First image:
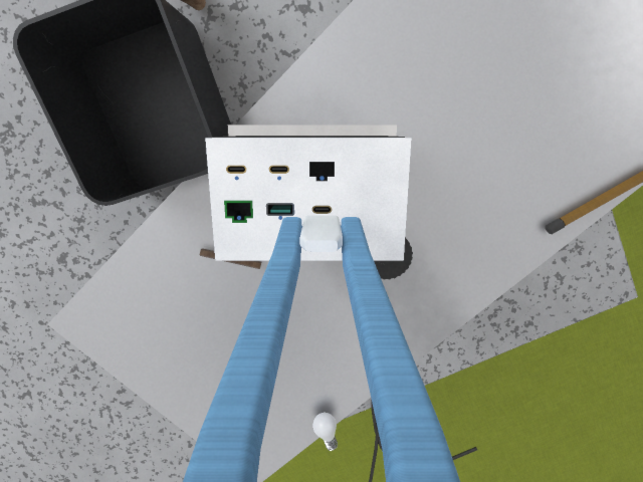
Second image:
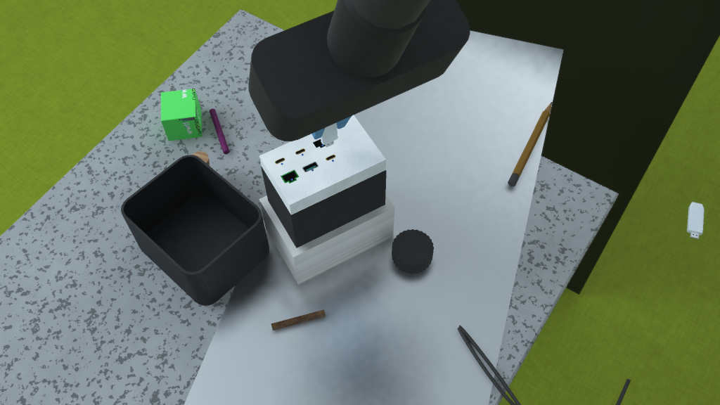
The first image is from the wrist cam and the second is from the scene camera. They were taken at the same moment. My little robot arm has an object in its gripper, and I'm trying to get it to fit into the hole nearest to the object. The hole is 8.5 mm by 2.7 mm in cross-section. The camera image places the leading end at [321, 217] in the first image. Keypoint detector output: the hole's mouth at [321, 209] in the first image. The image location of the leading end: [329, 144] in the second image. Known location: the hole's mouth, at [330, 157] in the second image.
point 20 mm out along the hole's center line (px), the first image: [321, 218]
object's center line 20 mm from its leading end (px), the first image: [321, 228]
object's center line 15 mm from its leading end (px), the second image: [328, 134]
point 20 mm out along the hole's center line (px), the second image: [329, 144]
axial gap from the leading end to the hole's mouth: 19.0 mm
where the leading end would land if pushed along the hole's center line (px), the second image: [330, 157]
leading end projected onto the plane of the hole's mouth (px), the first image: [321, 209]
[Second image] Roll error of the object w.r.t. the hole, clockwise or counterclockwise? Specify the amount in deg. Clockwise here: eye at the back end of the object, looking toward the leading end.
0.0°
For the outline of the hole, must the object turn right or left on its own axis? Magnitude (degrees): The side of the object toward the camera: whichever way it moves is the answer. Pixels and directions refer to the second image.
0.0°
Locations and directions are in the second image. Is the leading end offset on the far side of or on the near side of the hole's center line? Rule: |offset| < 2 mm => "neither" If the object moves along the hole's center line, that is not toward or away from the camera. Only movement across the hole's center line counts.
neither
